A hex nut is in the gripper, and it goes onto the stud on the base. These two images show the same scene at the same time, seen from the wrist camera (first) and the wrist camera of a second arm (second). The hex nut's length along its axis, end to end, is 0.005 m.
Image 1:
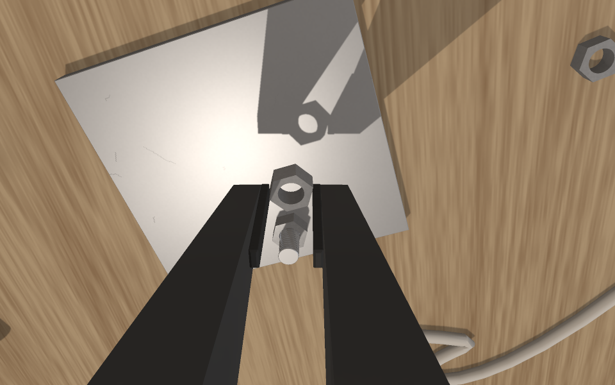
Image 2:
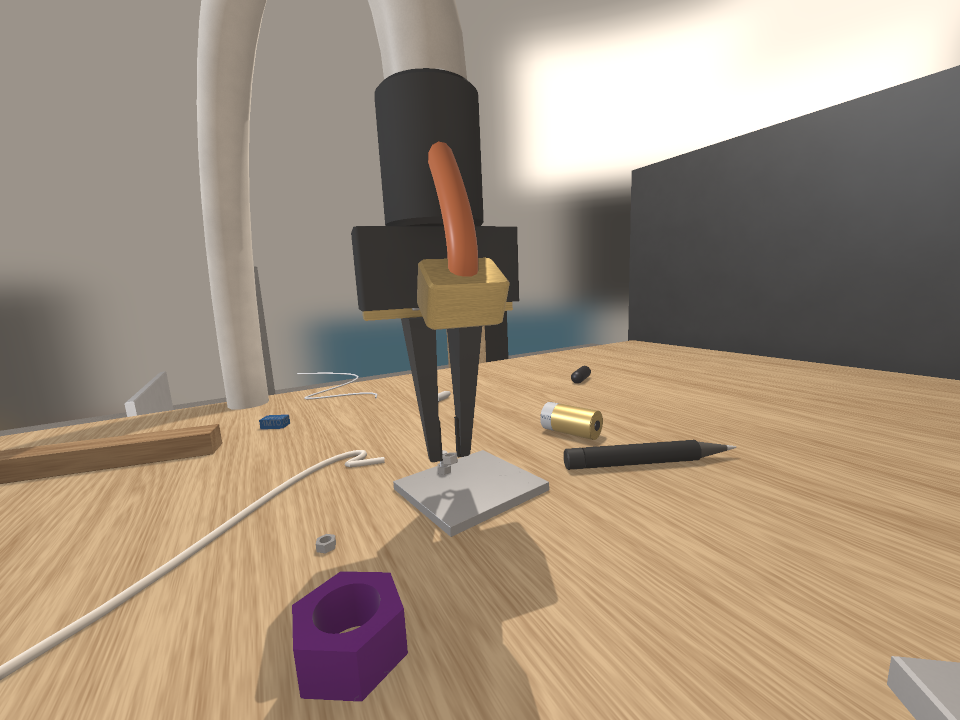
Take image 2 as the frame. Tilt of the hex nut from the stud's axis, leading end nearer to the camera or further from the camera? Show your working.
If it were straight, the hex nut would be seen about 66° from end-on
It's seen about 73° from end-on
Its tail end leans 73 - 66 = 7° further from the camera, so its leading end points nearer to the camera
Final answer: nearer
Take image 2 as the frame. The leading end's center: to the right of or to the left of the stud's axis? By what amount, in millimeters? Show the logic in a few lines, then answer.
Leading end at [450, 462], stud at [443, 452]
Gap along the axis ≈ 2.8 mm
Pushed straight on, it lands at [450, 466]
Its miss has a component of 6.9 px to the right
Scale that way ≈ 1.45 px/mm
Offset = 6.9 / 1.45 = 4.8 mm
Final answer: right, 4.8 mm
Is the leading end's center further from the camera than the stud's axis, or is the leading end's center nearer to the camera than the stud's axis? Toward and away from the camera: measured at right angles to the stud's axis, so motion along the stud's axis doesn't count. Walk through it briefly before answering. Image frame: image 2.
Image 2: leading end at [450, 462], stud at [443, 452]
Image 1: leading end at [290, 181], stud at [288, 256]
Let g be the gap along the axis, d the offset away from image 2's camera, and s the offset to the right in image 2
s ≈ 4.7 mm
In image 2 it looks -7.1 mm out along the axis: 0.92 g + 0.39 d = -7.1
In image 1 it looks -18.4 mm out along the axis: 0.6 g + 0.79 d - 0.13 s = -18.4
Solving: g = 2.7 mm, d = -24.6 mm
Final answer: nearer
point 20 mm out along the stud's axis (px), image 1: [285, 307]
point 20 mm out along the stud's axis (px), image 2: [441, 425]
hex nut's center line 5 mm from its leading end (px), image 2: [449, 455]
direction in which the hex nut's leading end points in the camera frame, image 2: [0.13, 0.99, 0.07]
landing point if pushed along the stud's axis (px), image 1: [291, 176]
